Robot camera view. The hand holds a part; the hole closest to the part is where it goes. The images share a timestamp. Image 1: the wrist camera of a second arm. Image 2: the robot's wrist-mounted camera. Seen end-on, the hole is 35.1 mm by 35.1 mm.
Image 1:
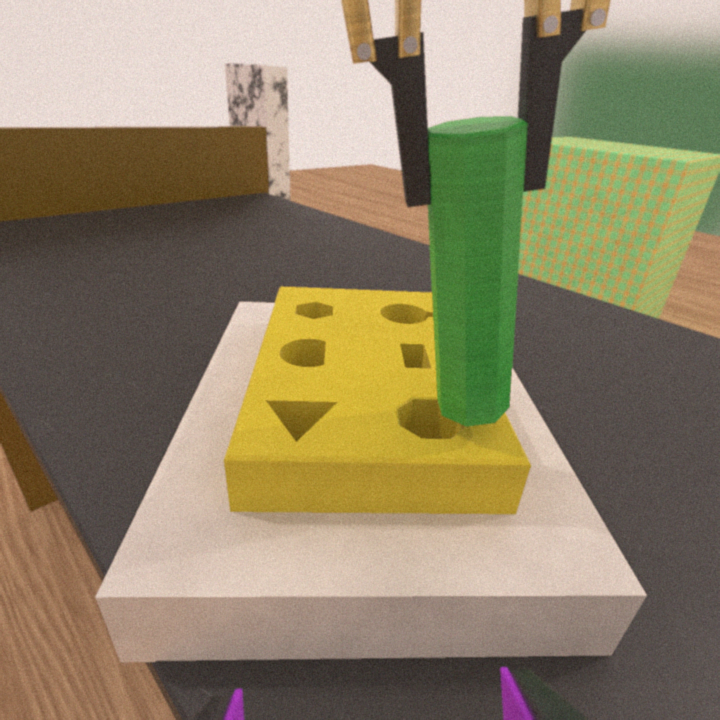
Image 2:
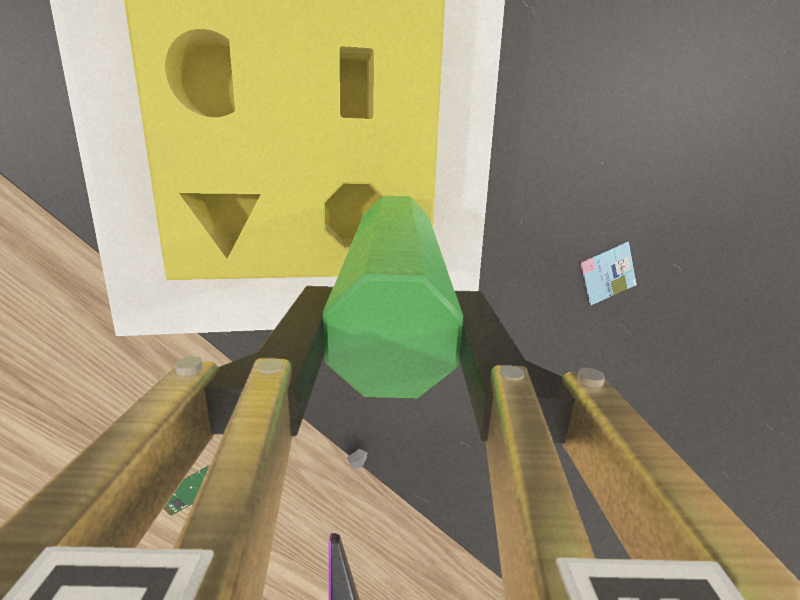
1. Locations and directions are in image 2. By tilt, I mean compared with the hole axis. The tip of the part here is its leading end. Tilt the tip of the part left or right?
Left
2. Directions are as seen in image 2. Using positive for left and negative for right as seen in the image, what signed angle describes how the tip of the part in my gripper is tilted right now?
-10.6°
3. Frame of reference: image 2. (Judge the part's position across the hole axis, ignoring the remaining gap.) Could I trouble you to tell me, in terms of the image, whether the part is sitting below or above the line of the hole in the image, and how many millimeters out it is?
Below, 5 mm
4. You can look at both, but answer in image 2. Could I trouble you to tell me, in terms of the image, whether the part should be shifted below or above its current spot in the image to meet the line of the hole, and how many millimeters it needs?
Above, 5 mm
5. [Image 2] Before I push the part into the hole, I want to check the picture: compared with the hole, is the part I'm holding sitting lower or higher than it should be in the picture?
lower
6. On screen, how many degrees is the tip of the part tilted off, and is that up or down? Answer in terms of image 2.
2.9°, up
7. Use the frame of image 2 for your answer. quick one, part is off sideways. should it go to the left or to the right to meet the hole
to the left
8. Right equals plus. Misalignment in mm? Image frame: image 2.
20 mm
